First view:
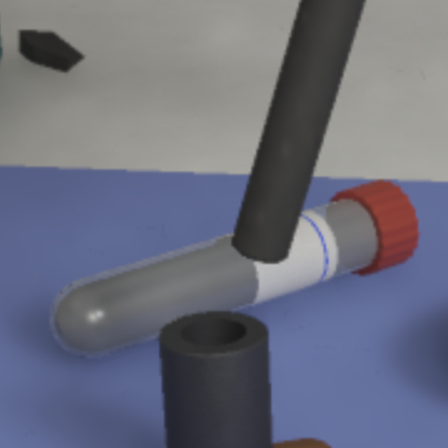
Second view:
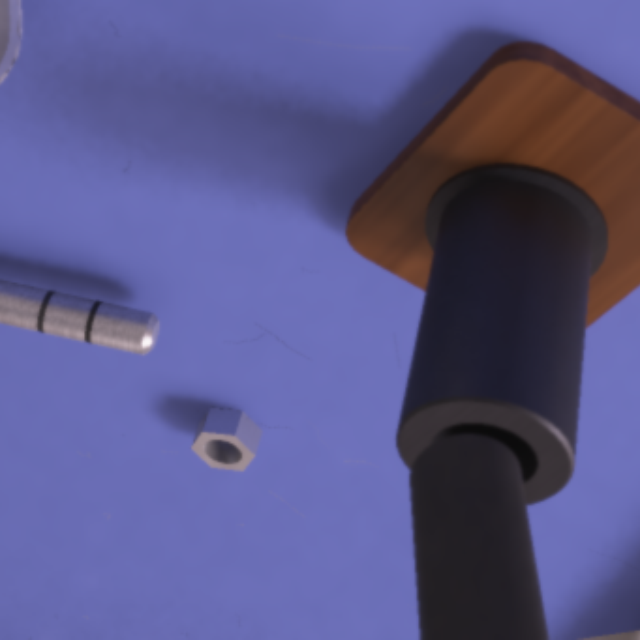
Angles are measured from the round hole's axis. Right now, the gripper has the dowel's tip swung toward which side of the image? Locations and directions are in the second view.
Left
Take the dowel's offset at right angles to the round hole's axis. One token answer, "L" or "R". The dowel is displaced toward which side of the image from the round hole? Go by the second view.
L
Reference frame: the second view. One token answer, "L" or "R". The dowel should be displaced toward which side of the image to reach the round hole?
R
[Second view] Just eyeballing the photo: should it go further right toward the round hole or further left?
It should go further right.
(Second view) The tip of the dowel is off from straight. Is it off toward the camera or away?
away
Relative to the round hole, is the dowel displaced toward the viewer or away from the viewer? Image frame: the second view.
Toward the viewer
